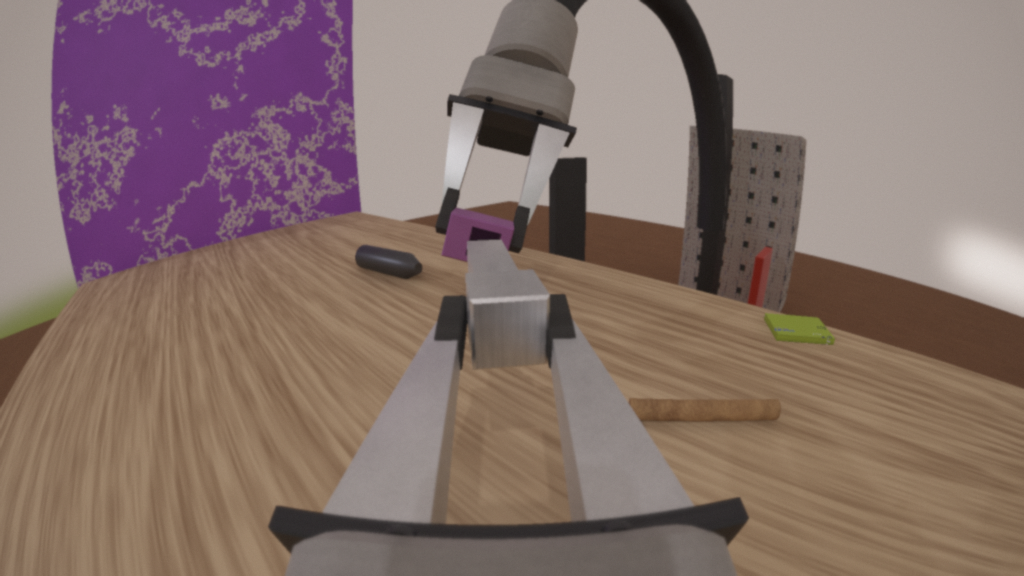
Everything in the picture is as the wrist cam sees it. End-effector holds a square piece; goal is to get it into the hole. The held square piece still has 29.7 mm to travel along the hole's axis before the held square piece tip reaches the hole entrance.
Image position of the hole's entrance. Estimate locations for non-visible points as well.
(483, 244)
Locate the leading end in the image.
(484, 256)
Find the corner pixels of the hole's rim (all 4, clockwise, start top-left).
(472, 226), (501, 233), (494, 262), (464, 255)
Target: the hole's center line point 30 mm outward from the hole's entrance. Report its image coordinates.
(480, 256)
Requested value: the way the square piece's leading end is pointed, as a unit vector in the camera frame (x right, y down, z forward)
[-0.15, -0.34, 0.93]
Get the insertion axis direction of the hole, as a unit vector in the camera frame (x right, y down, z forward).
[-0.02, -0.30, 0.95]
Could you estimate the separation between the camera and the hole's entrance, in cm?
23.1 cm
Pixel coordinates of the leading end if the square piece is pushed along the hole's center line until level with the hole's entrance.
(486, 244)
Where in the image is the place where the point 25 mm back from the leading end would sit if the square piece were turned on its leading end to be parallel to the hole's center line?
(482, 269)
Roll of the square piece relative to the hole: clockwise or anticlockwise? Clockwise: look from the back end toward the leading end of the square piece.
anticlockwise
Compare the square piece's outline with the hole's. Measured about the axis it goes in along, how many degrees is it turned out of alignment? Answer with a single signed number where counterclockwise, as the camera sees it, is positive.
+16 degrees
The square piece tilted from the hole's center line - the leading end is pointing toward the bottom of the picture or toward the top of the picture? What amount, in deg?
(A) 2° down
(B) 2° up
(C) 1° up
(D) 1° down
B
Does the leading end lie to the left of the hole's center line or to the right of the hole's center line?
right
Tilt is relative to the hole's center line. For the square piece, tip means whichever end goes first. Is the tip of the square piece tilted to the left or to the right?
The tip is tilted to the left.
